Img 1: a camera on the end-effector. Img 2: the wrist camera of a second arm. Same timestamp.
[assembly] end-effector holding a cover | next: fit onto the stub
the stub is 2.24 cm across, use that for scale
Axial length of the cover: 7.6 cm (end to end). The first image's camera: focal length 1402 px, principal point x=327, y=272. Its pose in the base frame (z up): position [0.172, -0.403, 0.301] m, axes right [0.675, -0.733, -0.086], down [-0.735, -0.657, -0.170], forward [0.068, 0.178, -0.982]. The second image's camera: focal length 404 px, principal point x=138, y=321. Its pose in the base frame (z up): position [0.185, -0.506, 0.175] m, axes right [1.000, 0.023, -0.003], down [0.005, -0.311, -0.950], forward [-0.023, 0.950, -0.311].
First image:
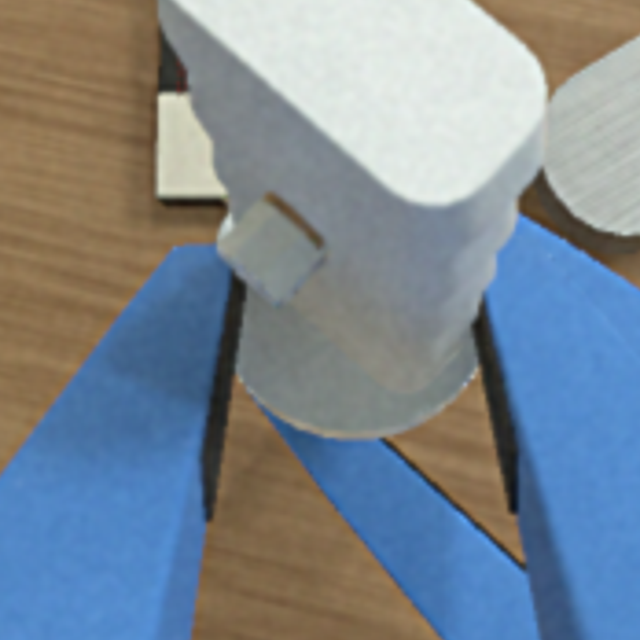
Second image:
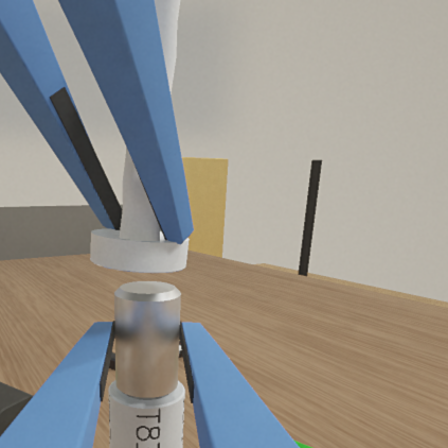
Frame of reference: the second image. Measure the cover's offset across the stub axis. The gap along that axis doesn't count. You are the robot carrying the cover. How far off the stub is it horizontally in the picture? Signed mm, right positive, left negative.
-3.1 mm

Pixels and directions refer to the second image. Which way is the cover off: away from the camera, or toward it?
toward

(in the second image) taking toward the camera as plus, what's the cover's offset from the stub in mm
+7.1 mm

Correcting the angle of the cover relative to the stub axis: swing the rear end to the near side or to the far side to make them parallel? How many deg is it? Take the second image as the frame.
1° to the far side

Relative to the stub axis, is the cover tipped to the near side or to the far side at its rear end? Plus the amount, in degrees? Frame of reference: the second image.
1° to the near side

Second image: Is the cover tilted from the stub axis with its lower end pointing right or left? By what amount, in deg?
4° left

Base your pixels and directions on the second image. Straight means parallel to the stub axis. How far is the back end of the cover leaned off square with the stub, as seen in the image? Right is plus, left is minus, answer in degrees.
4°
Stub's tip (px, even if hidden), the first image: x=331, y=253
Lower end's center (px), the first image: x=355, y=301
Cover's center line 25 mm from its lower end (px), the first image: x=353, y=245
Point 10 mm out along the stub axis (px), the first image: x=324, y=235
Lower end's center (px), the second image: x=138, y=262
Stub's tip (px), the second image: x=147, y=287
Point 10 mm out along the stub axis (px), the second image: x=147, y=257
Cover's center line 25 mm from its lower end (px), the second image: x=144, y=177
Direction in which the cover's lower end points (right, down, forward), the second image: [-0.07, 0.94, 0.32]
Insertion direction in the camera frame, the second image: [0.00, 0.95, 0.31]
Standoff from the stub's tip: 9.4 mm
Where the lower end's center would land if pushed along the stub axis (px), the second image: x=138, y=292
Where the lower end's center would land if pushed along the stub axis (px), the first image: x=360, y=313

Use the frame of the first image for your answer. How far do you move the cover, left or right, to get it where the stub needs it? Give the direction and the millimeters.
3.2 mm left

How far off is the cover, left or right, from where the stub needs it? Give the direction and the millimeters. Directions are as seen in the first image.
3.2 mm right

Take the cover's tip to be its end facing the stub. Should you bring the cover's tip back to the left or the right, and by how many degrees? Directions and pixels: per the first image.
The right, 3°

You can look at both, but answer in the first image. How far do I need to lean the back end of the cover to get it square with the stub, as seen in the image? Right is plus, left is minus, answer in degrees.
-3°
